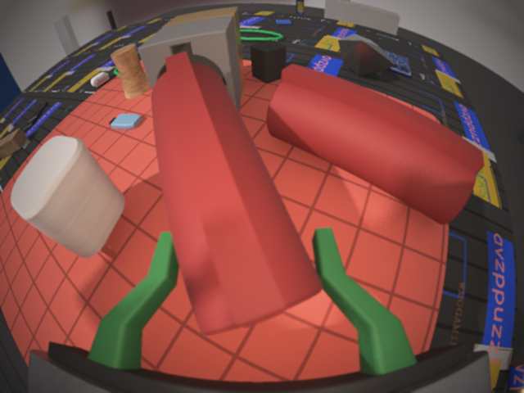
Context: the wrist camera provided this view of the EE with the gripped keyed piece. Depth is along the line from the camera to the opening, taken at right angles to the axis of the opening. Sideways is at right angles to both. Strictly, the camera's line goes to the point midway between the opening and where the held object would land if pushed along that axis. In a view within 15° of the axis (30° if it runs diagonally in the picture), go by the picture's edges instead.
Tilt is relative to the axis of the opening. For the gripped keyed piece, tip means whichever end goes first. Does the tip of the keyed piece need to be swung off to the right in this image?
Yes.
